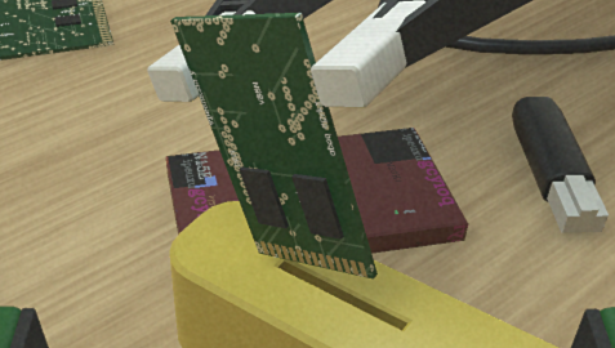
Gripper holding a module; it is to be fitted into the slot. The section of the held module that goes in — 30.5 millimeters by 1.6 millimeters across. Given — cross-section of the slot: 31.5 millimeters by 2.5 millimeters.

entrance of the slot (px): (340, 292)
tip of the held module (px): (315, 264)
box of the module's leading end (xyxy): [259, 249, 378, 280]
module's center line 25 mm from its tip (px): (281, 163)
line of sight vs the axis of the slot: 43°
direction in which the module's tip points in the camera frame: [0.30, 0.81, 0.51]
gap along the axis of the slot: 8.4 mm
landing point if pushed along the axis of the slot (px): (313, 291)
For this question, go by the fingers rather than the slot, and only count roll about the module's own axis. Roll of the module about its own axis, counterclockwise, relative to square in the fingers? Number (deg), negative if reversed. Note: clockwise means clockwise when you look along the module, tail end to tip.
-3
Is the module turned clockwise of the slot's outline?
Yes.
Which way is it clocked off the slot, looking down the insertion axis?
Clockwise
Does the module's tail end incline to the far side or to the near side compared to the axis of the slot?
far side
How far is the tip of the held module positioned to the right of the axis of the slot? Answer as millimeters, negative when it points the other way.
-5.9
